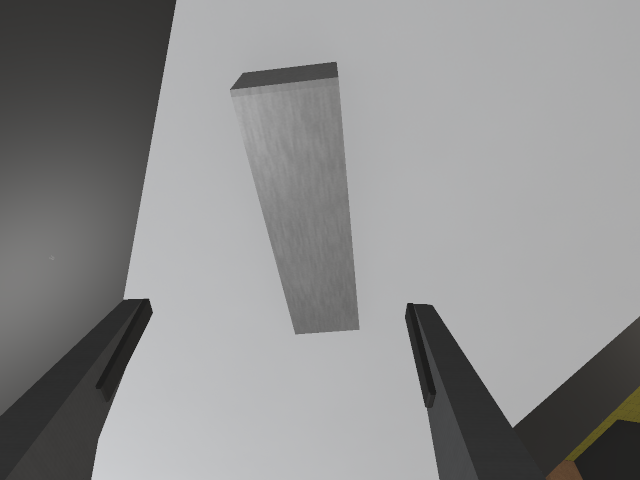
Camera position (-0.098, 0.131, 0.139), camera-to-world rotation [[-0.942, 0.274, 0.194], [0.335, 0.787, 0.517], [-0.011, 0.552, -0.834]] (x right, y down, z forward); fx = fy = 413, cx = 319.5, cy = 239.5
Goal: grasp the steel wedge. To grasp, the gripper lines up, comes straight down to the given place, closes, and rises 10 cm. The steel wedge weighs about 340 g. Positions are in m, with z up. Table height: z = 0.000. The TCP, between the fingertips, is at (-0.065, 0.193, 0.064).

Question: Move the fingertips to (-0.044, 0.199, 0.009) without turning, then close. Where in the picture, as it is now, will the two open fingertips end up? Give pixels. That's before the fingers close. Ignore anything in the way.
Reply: (165, 228) and (331, 231)

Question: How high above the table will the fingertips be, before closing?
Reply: 0.009 m

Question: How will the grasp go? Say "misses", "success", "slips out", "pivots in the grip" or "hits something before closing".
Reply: hits something before closing
